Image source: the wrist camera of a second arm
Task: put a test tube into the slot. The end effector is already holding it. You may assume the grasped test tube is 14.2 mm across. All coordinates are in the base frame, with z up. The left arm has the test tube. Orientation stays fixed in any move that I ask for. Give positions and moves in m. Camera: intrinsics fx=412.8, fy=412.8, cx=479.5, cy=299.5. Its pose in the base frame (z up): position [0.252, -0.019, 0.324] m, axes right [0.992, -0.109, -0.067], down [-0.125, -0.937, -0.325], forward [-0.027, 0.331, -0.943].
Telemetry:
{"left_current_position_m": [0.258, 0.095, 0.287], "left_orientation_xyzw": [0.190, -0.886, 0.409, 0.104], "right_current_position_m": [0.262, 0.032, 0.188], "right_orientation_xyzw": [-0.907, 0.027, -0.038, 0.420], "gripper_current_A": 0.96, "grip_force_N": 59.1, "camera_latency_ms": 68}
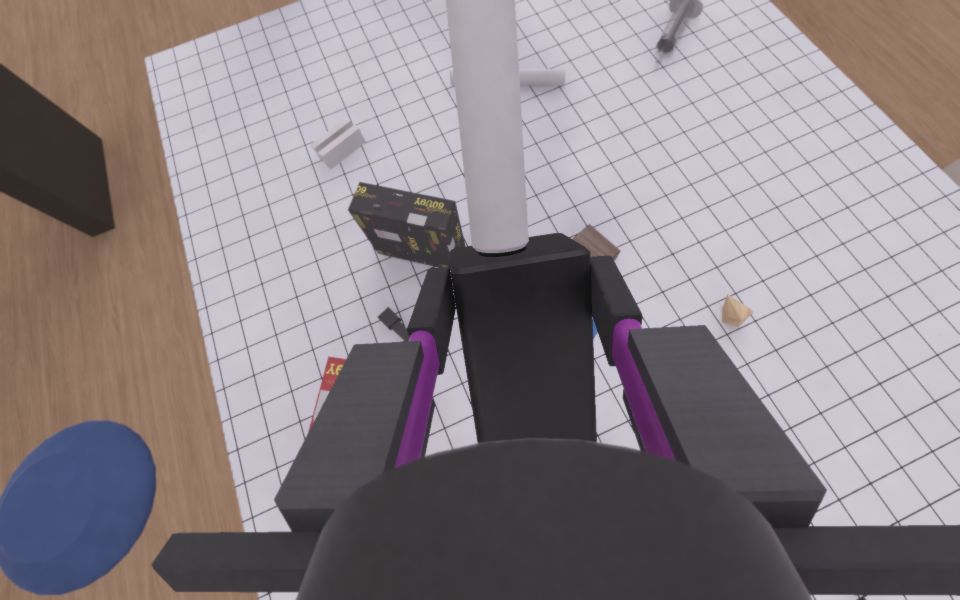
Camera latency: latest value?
68 ms
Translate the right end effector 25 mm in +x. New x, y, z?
[0.287, 0.032, 0.188]
